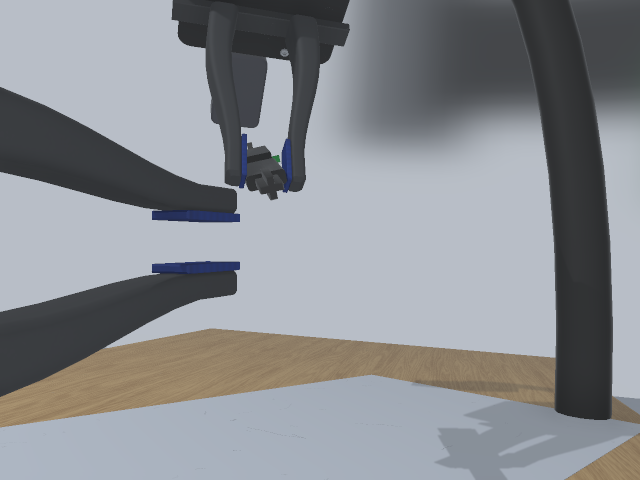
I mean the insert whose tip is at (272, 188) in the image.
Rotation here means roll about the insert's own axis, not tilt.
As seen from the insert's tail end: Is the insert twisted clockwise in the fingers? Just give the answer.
yes

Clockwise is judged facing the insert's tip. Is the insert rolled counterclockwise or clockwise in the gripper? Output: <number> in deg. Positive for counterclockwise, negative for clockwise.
19
